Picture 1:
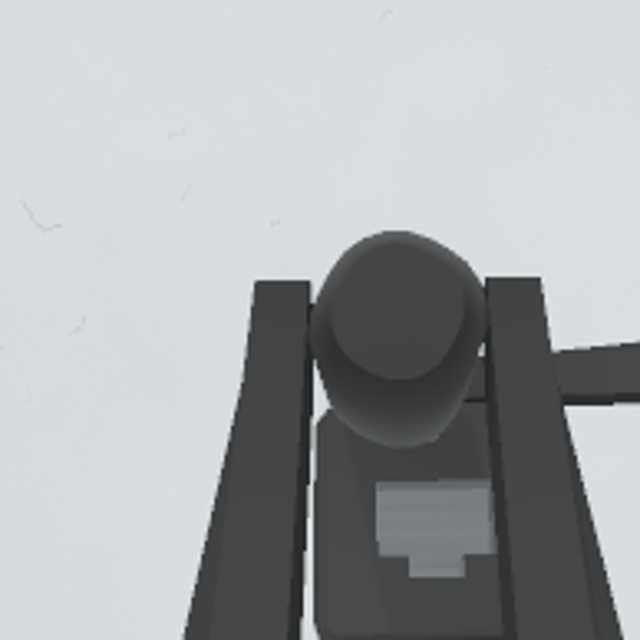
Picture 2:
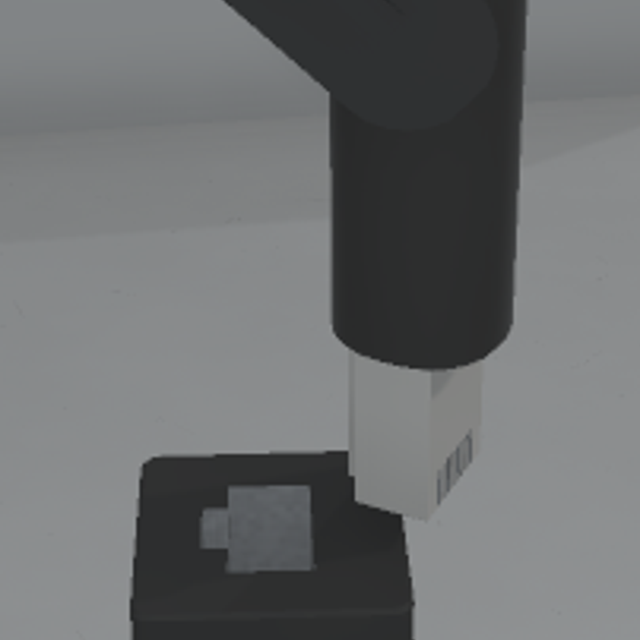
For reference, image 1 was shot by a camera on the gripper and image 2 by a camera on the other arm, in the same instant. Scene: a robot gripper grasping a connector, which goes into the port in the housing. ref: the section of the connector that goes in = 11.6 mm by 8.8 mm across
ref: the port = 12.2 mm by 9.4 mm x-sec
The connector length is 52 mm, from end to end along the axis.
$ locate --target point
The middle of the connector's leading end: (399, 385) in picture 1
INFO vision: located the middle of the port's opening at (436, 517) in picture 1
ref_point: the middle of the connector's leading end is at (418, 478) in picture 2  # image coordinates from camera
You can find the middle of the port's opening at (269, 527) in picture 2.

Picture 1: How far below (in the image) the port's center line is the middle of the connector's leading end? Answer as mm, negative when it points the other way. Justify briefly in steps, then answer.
Tip at (399, 385), port at (436, 517)
Gap along the axis ≈ 2.1 mm
Pushed straight in, it lands at (399, 388)
Its miss has a component of 129.2 px up in the image
Scale that way ≈ 10.01 px/mm
Offset = 129.2 / 10.01 = 12.9 mm
Final answer: -12.9

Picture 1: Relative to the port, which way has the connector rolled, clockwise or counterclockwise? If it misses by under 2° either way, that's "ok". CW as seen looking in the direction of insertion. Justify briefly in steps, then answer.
Across its tip, its midline runs from (350, 359) to (448, 412)
Matched to the port, that would run from (343, 386) to (454, 384)
So it's rolled about 29° clockwise
Final answer: Clockwise

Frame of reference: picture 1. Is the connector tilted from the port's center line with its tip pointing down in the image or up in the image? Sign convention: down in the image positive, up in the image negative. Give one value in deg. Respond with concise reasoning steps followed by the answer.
Tip at (399, 385)
50 mm back along its center line: (398, 315)
If it were straight, that would be at (398, 315)
The difference has a component of 0.0 px up in the image
At about 12.76 px/mm, that's 0.0 / 12.76 = 0.0 mm
Its back end leans asin(0.0 / 50) = 0° that way
Final answer: 0

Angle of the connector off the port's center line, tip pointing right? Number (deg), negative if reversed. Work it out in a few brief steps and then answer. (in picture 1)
Tip at (399, 385)
50 mm back along its center line: (398, 315)
If it were straight, that would be at (398, 315)
The difference has a component of 0.0 px left
At about 12.57 px/mm, that's 0.0 / 12.57 = 0.0 mm
Its back end leans asin(0.0 / 50) = 0° that way
Final answer: 0

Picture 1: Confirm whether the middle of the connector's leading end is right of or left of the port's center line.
Left

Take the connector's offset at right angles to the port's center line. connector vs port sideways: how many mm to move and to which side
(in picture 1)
3.8 mm, right
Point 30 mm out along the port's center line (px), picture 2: (260, 211)
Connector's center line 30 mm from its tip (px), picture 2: (424, 163)
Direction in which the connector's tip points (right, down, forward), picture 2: [0.03, 0.88, 0.47]
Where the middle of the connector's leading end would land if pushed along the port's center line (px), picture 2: (418, 498)
